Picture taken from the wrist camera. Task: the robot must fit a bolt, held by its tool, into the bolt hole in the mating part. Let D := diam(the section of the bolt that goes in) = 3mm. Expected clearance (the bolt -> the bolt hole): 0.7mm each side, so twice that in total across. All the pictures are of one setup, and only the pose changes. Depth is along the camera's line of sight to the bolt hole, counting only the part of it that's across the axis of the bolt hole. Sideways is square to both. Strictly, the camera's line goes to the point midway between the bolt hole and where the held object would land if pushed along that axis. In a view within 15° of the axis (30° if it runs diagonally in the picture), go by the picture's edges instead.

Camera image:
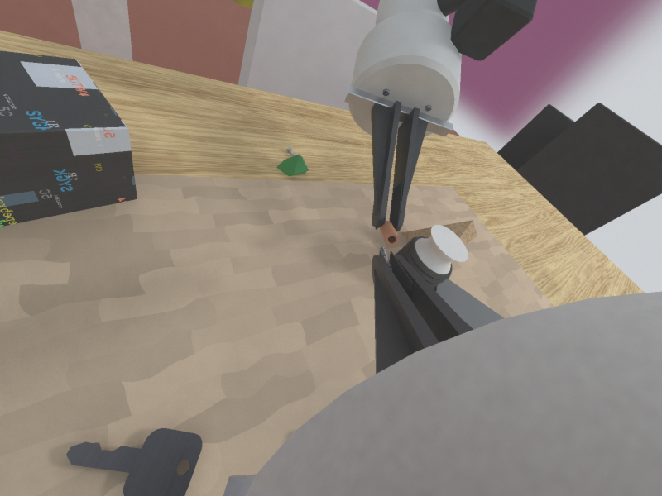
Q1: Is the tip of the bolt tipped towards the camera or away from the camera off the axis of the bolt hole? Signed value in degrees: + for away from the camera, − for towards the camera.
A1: 2

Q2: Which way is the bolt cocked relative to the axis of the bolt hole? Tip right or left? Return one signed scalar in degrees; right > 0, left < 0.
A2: 1
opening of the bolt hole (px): (391, 240)

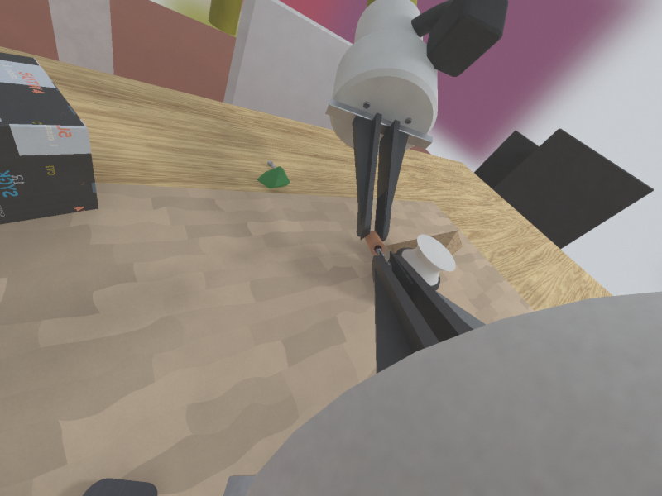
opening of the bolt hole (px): (377, 249)

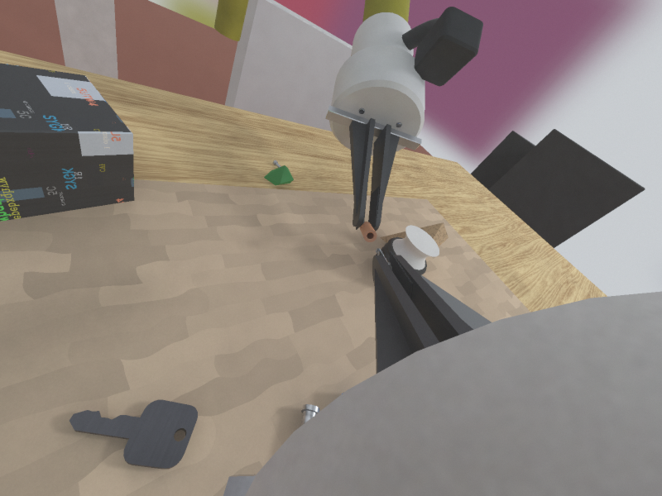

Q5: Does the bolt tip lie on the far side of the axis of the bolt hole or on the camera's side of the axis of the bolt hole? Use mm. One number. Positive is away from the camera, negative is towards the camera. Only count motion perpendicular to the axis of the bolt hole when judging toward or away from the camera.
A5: 0.0
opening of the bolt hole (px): (370, 236)
